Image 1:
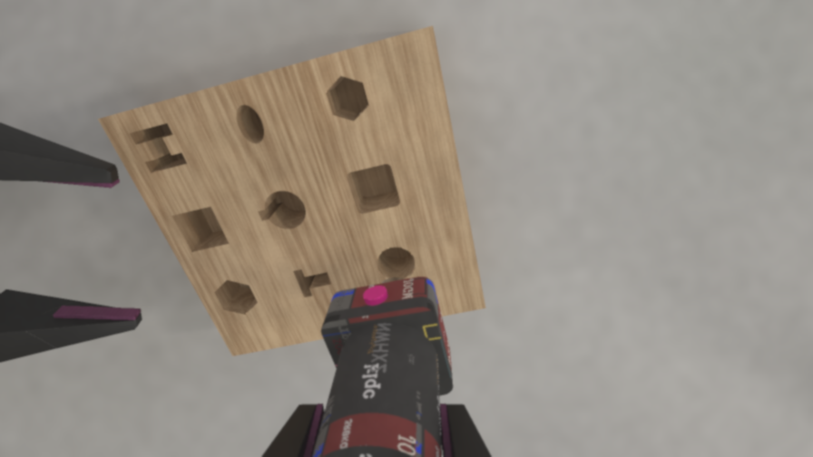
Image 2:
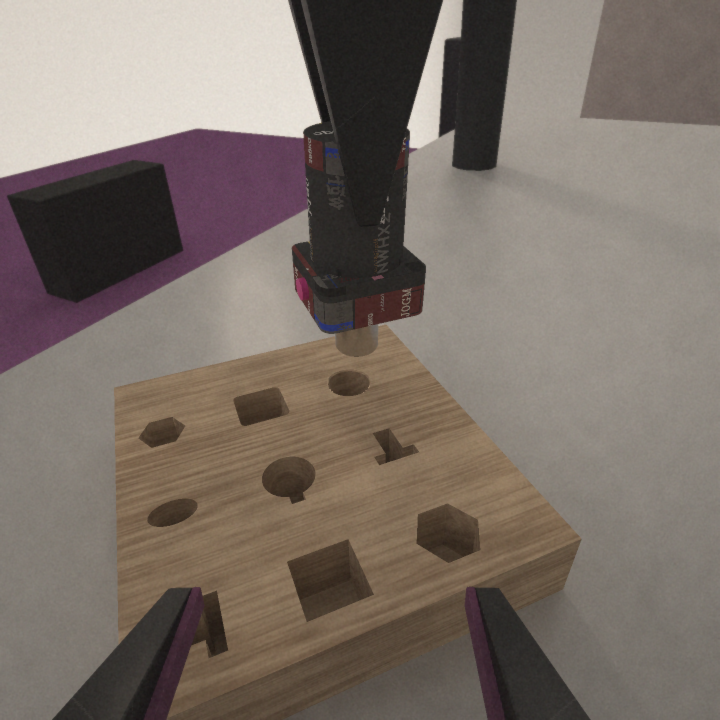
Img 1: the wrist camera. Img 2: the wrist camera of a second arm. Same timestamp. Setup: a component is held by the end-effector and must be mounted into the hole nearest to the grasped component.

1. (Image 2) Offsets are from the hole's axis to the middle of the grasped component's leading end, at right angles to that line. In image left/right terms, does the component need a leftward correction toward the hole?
Yes
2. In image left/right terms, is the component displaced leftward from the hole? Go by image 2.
No
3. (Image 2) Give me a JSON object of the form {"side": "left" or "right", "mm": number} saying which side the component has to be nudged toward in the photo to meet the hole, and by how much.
{"side": "left", "mm": 3.6}
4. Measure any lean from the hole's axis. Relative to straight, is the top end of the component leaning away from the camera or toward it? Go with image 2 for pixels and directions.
It leans 2 degrees toward the camera.
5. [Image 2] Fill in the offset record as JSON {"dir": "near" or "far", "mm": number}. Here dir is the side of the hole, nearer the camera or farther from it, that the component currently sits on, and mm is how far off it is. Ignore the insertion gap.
{"dir": "far", "mm": 1.2}
